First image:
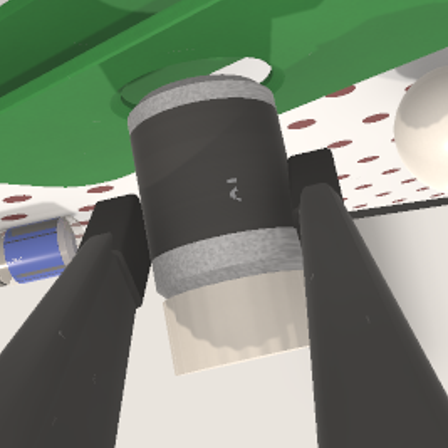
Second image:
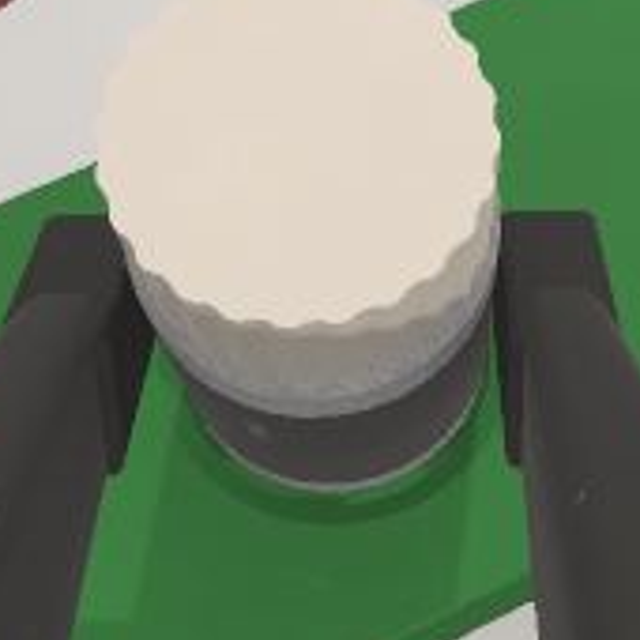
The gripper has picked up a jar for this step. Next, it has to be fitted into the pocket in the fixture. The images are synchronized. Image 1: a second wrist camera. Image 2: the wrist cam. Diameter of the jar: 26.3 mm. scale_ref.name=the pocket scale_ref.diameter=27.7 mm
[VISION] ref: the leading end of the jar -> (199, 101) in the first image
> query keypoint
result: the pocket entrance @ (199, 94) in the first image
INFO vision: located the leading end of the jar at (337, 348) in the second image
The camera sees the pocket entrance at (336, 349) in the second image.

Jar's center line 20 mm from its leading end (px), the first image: (220, 207)
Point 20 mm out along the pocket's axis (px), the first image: (220, 200)
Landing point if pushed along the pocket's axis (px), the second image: (337, 354)

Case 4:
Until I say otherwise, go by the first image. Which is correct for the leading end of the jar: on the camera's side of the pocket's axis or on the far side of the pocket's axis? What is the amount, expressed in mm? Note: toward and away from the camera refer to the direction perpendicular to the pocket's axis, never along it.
0 mm
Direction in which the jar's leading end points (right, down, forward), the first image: [-0.21, -0.95, 0.23]
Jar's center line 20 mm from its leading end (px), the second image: (323, 274)
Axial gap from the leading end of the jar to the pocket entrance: 1 mm
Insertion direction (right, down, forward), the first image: [-0.21, -0.96, 0.20]

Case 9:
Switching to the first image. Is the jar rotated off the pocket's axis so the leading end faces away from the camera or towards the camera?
Away

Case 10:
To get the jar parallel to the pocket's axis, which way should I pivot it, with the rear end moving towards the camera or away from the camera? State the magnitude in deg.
2° away
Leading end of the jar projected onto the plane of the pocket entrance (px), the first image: (198, 93)
